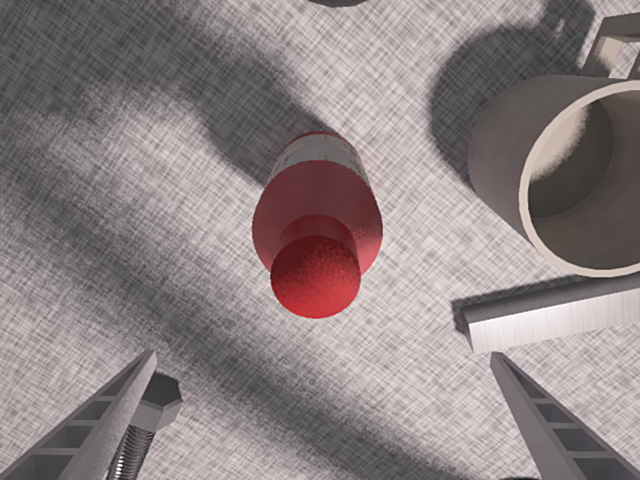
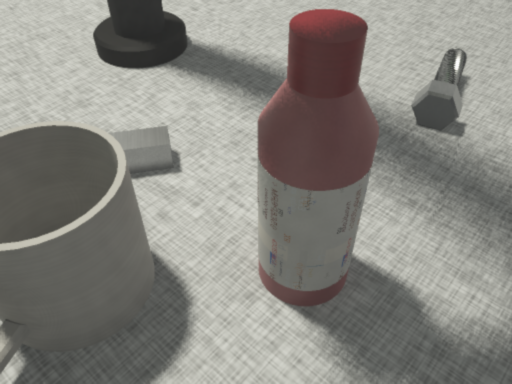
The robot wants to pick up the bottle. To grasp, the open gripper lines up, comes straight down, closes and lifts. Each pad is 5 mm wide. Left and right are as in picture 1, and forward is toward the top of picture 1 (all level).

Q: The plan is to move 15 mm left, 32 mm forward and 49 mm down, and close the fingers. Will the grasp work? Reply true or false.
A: false

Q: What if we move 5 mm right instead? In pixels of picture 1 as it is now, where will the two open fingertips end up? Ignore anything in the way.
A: (174, 357) and (509, 358)

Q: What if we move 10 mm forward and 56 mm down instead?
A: (198, 255) and (448, 255)
